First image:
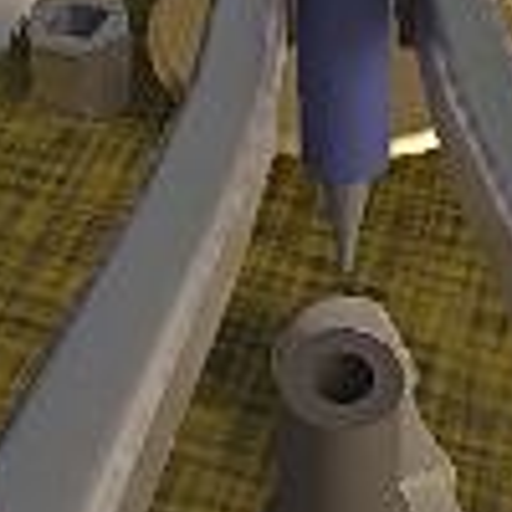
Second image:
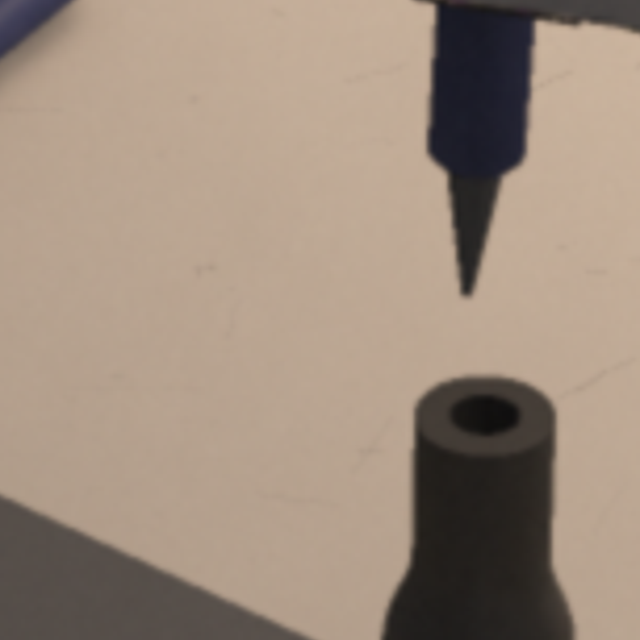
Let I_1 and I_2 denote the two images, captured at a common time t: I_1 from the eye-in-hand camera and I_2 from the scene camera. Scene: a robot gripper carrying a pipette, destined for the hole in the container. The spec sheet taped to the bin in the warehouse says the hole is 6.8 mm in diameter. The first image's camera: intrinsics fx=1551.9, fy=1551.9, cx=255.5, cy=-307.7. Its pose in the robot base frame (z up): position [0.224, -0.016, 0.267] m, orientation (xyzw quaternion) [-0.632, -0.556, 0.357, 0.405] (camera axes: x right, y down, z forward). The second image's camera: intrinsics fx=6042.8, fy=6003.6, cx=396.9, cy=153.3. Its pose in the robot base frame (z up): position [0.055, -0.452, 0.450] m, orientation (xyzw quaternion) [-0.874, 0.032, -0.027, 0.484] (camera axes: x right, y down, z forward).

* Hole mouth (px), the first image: (341, 377)
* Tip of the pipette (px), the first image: (345, 268)
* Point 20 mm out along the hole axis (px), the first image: (346, 233)
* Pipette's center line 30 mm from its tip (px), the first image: (344, 39)
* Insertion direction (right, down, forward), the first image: [0.00, 0.91, 0.42]
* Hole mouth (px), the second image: (485, 415)
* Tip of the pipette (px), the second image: (466, 294)
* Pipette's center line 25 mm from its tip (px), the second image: (482, 66)
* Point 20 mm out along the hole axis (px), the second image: (490, 234)
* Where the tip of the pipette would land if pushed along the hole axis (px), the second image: (463, 413)
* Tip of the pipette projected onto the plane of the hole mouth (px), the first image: (342, 362)
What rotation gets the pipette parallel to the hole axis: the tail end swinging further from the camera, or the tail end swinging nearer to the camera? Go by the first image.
Further
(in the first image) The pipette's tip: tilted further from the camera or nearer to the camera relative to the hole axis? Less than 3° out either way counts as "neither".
neither
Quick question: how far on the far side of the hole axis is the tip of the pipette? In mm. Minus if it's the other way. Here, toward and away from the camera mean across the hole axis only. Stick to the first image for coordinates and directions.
2
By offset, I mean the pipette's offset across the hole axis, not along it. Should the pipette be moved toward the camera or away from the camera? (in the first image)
toward the camera
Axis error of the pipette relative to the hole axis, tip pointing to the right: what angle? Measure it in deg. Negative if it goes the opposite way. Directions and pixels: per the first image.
1
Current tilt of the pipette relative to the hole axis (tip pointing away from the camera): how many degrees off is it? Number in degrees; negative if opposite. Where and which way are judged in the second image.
2
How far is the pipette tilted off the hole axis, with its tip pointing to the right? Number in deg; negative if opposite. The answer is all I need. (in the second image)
-2
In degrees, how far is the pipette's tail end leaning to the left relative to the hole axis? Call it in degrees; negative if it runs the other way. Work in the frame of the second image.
-2
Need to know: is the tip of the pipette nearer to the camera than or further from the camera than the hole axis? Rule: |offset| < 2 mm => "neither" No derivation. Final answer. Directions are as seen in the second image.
neither
